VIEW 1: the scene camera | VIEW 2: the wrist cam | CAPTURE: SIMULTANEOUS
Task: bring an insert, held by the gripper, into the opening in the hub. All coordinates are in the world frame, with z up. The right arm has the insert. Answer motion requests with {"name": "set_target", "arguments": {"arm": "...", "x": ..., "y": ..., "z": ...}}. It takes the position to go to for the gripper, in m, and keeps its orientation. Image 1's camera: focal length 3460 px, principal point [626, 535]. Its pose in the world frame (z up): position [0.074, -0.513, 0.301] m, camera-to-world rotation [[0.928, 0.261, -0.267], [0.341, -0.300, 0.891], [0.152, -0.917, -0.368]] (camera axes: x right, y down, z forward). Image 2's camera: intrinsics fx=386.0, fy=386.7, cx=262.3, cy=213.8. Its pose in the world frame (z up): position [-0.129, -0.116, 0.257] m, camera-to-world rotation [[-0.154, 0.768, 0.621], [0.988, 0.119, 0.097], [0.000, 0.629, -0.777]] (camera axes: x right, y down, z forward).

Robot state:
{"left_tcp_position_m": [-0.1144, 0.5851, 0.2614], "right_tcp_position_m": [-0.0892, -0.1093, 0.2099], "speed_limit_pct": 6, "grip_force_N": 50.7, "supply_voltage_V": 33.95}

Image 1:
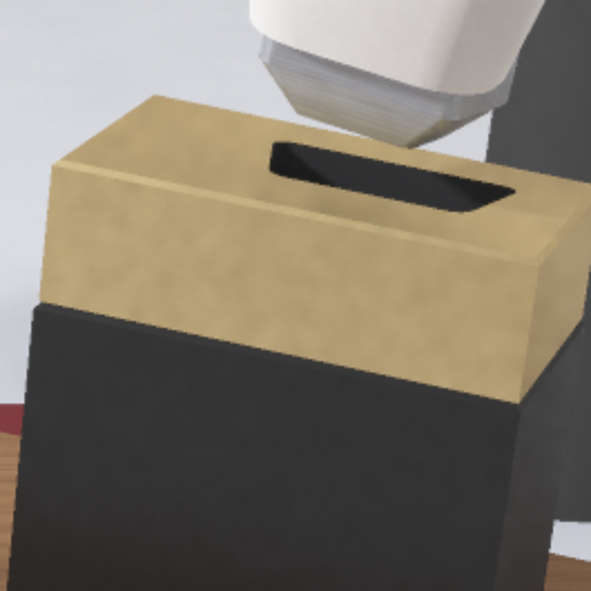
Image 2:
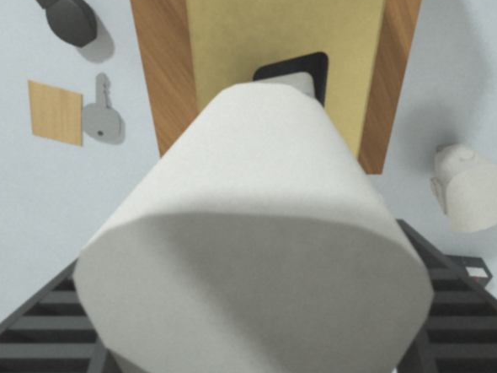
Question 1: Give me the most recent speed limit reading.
6%

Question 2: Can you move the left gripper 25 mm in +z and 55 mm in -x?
{"name": "set_target", "arguments": {"arm": "left", "x": -0.1694, "y": 0.5851, "z": 0.2864}}

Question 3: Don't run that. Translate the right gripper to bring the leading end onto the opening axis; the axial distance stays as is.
{"name": "set_target", "arguments": {"arm": "right", "x": -0.0876, "y": -0.1038, "z": 0.2099}}
